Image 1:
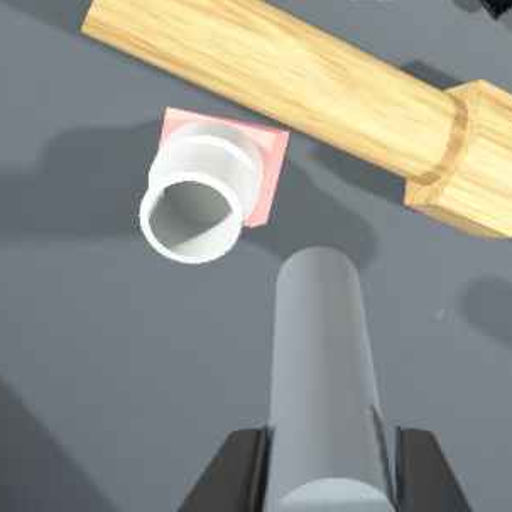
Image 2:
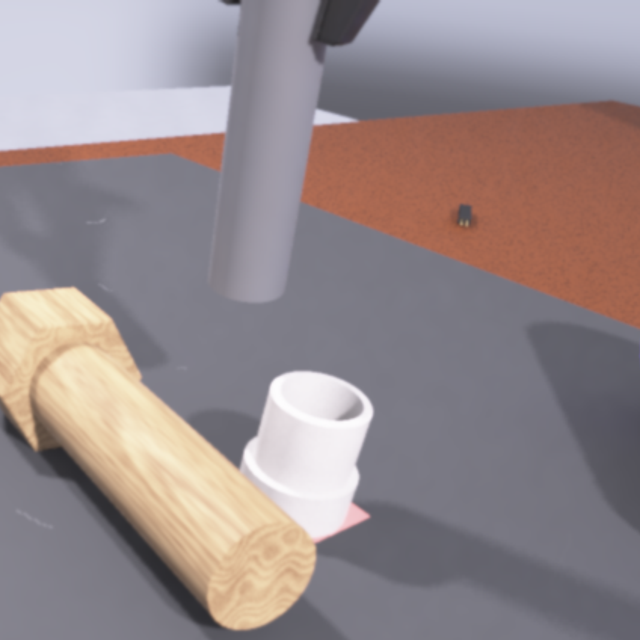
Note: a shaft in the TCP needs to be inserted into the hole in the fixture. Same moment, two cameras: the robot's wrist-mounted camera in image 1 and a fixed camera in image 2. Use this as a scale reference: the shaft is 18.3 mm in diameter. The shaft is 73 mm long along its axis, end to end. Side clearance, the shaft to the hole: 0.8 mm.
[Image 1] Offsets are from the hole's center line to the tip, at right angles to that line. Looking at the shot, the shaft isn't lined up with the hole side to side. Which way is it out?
Right
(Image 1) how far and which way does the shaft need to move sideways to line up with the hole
30.9 mm left
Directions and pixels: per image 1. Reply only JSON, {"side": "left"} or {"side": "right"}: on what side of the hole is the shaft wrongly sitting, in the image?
{"side": "right"}
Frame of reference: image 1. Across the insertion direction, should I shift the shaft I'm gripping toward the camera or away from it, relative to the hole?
I should shift it toward the camera.
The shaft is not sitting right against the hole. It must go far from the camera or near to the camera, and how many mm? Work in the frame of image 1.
Near to the camera, by 3.1 mm.
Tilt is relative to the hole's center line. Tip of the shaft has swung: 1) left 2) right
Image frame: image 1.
1
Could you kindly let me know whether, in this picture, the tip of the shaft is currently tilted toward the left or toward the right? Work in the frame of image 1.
The tip is tilted toward the left.
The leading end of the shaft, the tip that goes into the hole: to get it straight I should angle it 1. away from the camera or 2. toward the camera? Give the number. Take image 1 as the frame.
2
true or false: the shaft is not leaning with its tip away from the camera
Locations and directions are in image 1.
false
